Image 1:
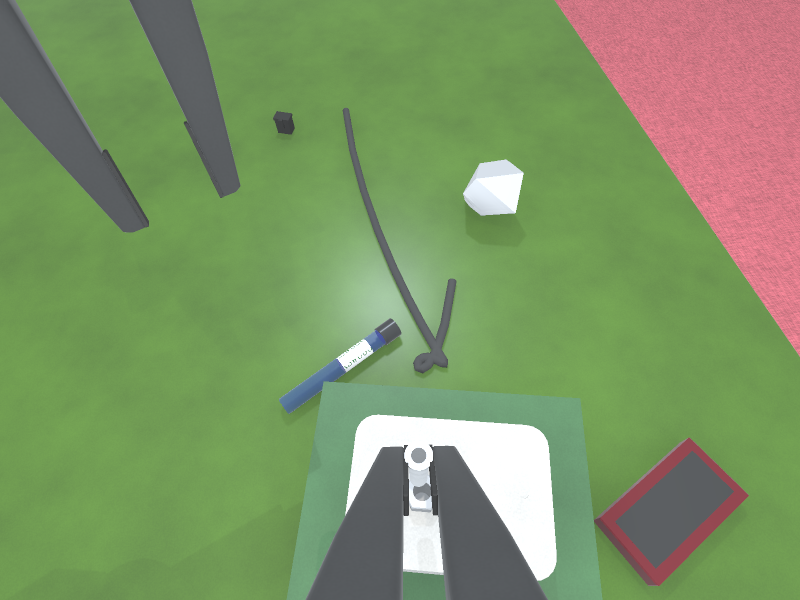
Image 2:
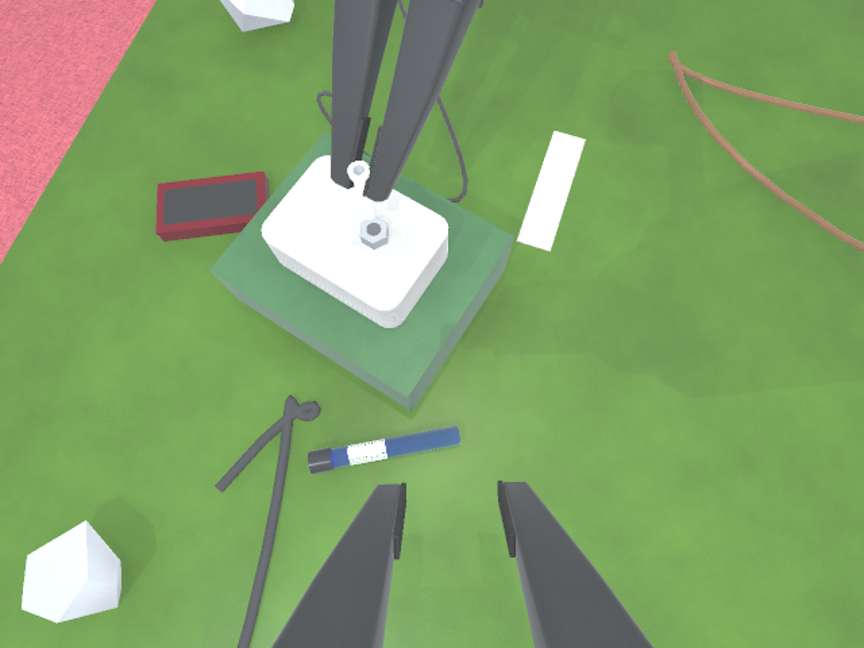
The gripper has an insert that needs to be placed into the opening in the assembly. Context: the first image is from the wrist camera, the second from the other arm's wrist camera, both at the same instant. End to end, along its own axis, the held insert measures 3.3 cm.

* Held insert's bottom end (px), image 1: (418, 477)
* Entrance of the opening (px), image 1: (422, 491)
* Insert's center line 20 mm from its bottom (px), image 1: (418, 464)
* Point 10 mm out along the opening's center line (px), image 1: (422, 486)
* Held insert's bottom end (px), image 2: (369, 213)
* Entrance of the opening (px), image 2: (373, 229)
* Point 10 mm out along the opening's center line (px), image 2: (371, 218)
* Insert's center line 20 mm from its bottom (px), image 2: (363, 188)
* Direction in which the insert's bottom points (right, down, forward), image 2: [0.02, 0.31, 0.95]
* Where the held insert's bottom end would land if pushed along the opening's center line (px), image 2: (374, 233)
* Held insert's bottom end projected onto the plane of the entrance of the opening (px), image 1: (418, 486)

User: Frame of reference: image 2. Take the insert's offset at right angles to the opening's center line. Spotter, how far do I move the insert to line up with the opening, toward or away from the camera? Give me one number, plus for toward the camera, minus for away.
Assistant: -2 mm

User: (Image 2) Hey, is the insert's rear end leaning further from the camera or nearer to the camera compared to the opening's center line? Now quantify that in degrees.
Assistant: 0°

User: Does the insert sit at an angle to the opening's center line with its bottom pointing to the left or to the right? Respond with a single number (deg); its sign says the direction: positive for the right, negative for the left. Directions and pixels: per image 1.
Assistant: 0
